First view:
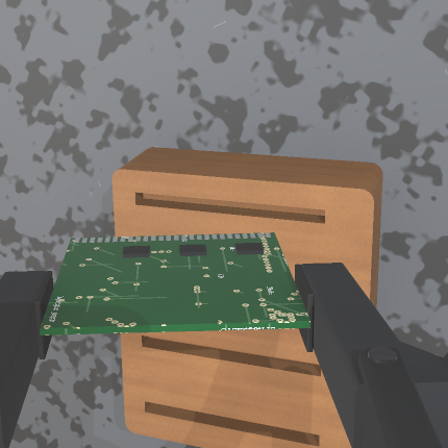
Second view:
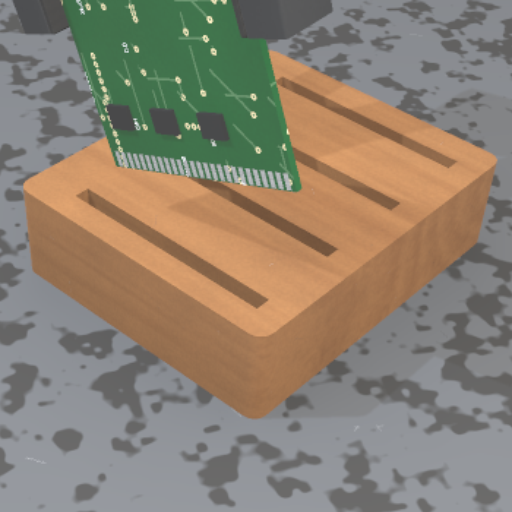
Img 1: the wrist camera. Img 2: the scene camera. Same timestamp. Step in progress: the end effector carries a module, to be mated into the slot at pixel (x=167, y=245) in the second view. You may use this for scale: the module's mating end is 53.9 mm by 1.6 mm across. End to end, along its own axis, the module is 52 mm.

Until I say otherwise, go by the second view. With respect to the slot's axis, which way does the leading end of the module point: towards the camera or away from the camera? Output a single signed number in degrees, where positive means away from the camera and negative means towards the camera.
-12.8
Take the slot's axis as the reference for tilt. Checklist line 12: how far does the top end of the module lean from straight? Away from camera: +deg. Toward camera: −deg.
12.8°
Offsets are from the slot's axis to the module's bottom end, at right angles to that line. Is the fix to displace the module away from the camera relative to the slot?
Yes
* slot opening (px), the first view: (226, 207)
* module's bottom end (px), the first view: (172, 237)
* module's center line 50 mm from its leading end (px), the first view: (175, 324)
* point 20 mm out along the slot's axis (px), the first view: (204, 232)
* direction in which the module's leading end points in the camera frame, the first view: [0.00, -0.23, 0.97]
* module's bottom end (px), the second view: (202, 177)
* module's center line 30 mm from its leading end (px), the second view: (161, 37)
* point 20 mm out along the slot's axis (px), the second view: (167, 171)
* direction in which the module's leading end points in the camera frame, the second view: [0.26, 0.82, 0.51]
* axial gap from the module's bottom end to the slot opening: 22 mm
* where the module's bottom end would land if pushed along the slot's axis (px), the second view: (200, 258)
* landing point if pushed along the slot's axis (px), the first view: (198, 210)
